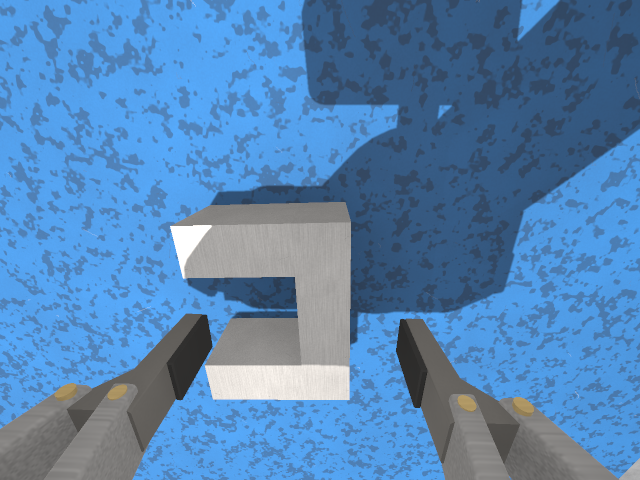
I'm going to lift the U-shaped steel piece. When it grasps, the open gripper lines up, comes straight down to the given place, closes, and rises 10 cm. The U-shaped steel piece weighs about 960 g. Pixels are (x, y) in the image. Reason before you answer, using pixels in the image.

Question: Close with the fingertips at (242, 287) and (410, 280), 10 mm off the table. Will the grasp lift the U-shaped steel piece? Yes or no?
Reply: Way in: clear.
The fingers overlap it by 23 mm from their tips.
Width at the pads: 21 mm
Once gripped, the pads press on it head-on.
Weight: about 960 g
Center of mass: (290, 301), 16 mm horizontally from the middle of where it's gripped
The pads can hold that.
Answer: Yes
